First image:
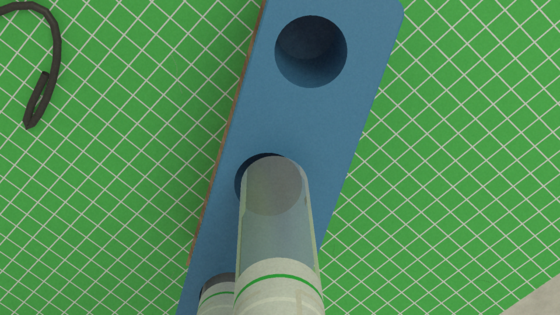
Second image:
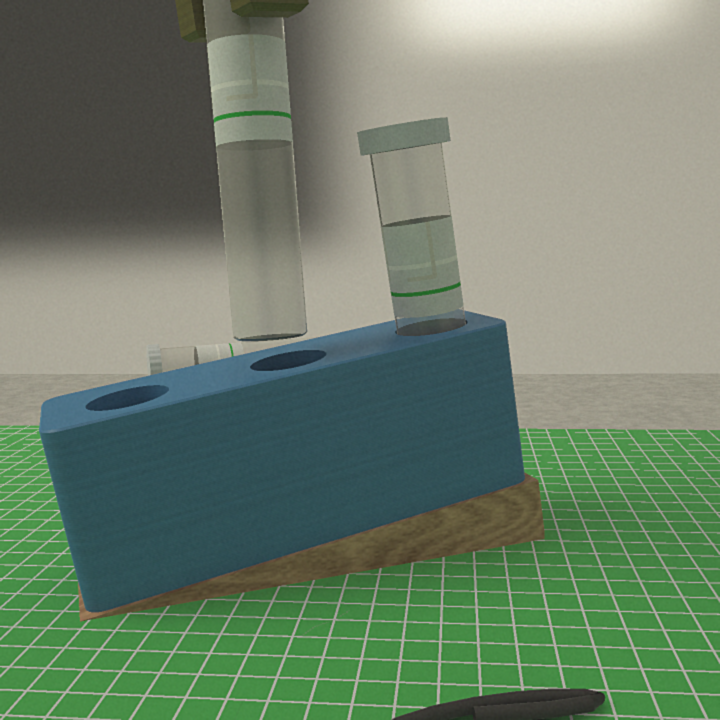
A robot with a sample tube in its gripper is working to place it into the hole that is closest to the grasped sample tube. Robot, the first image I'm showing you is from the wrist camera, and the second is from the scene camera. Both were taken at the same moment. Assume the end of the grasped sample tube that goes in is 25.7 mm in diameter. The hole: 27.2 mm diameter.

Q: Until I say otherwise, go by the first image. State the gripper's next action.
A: Swing the sample tube's back end 2.0 degrees left and 7.5 degrees to the near side, pivoting on its tip. Move the sample tube 2.5 mm left and 3.8 mm to the far side. Then guide it straight in.
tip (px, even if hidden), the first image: (274, 184)
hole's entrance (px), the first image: (268, 184)
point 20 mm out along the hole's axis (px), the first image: (266, 204)
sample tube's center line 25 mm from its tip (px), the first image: (275, 219)
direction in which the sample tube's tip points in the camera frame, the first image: [-0.02, -0.45, 0.89]
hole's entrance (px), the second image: (288, 360)
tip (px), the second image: (270, 337)
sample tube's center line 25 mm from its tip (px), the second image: (264, 265)
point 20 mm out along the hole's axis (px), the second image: (278, 304)
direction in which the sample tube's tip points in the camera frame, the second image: [0.07, 0.99, 0.12]
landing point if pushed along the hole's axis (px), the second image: (275, 362)
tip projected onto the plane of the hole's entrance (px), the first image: (274, 176)
